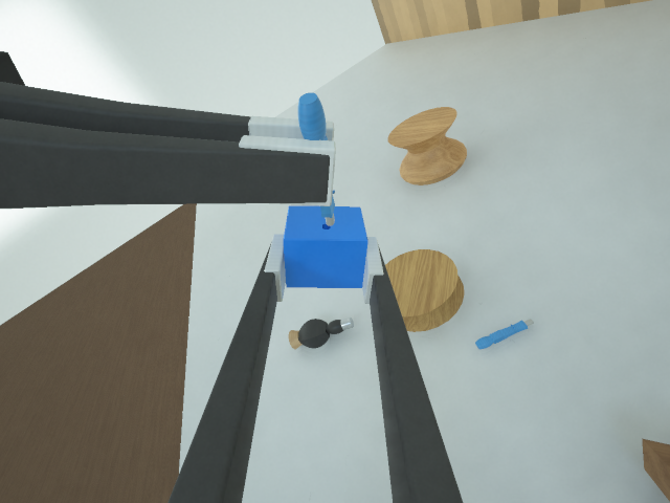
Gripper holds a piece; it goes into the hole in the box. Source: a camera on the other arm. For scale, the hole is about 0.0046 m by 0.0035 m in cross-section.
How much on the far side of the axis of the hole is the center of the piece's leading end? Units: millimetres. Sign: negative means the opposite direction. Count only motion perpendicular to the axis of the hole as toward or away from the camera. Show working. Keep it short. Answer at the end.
Tip at (330, 222), hole at (326, 226)
Gap along the axis ≈ 11.0 mm
Pushed straight in, it lands at (329, 246)
Its miss has a component of 19.7 px toward the camera
Scale that way ≈ 1.35 px/mm
Offset = 19.7 / 1.35 = 14.6 mm
So: -14.6
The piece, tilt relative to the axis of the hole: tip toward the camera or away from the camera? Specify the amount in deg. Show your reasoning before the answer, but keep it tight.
If it were straight, the piece would be seen about 59° from end-on
It's seen about 43° from end-on
Its back end leans 59 - 43 = 16° toward the camera, so its tip points away from the camera
So: Away, 16°
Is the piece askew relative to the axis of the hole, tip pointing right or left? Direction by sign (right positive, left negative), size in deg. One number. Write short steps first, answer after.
Tip at (330, 222)
30 mm back along its center line: (318, 152)
If it were straight, that would be at (333, 139)
The difference has a component of 14.9 px left
At about 3.29 px/mm, that's 14.9 / 3.29 = 4.5 mm
Its back end leans asin(4.5 / 30) = 9° that way, so its tip points right
So: 9
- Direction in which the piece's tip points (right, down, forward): [0.11, 0.61, 0.79]
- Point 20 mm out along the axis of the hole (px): (327, 182)
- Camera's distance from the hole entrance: 13.5 cm
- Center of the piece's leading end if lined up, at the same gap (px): (327, 203)
